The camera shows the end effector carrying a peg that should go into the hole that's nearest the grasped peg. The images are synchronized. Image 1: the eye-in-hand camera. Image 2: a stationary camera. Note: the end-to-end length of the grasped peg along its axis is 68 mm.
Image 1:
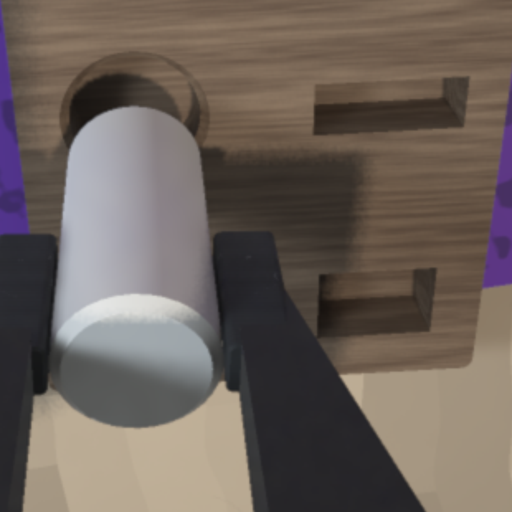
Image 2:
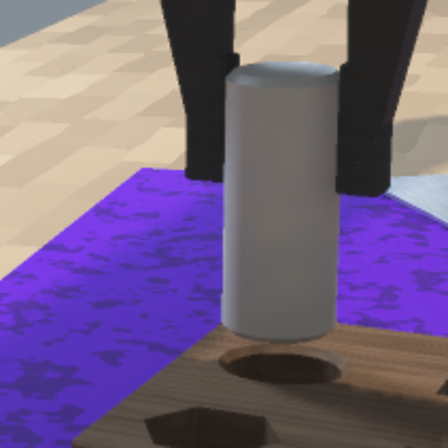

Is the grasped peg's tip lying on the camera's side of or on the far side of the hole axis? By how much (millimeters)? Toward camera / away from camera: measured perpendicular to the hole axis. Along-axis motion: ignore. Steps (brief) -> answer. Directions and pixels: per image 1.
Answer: Image 1: leading end at (134, 160), hole at (134, 120)
Image 2: leading end at (278, 329), hole at (284, 363)
Let g be the gap along the axis, d the offset away from image 1's camera, and s the offset to the right in image 1
s ≈ -0.4 mm
In image 1 it looks 8.8 mm out along the axis: 0.46 g + 0.89 d = 8.8
In image 2 it looks 8.9 mm out along the axis: 0.95 g - 0.3 d - 0.1 s = 8.9
Solving: g = 10.7 mm, d = 4.4 mm
Final answer: 4.4 mm to the far side

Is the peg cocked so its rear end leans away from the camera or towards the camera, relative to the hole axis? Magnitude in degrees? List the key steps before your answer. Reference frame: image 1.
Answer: If it were straight, the peg would be seen about 30° from end-on
It's seen about 30° from end-on
Its rear end leans 30 - 30 = 0°
Final answer: 0°

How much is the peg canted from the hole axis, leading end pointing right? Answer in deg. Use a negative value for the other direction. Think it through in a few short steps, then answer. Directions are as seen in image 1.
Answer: Leading end at (134, 160)
50 mm back along its center line: (135, 303)
If it were straight, that would be at (139, 300)
The difference has a component of 3.2 px left
At about 5.64 px/mm, that's 3.2 / 5.64 = 0.6 mm
Its rear end leans asin(0.6 / 50) = 1° that way, so its leading end points right
Final answer: 1

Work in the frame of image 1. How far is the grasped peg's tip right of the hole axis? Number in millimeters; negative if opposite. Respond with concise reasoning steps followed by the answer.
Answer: Leading end at (134, 160), hole at (134, 120)
Gap along the axis ≈ 10.7 mm
Pushed straight in, it lands at (133, 137)
Its miss has a component of 1.7 px left
Scale that way ≈ 4.41 px/mm
Offset = 1.7 / 4.41 = 0.4 mm
Final answer: -0.4
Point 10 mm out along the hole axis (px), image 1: (135, 141)
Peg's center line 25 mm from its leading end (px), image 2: (280, 236)
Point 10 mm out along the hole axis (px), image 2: (285, 327)
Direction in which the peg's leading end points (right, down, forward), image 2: [0.04, 0.96, 0.28]
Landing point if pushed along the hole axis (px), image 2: (276, 368)

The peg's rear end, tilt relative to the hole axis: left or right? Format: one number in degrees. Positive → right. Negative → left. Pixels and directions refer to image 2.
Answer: -1

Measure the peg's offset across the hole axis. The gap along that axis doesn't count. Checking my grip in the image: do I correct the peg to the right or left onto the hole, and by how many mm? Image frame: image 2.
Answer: Right, 1.8 mm

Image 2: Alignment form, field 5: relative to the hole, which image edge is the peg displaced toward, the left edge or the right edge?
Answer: Left edge
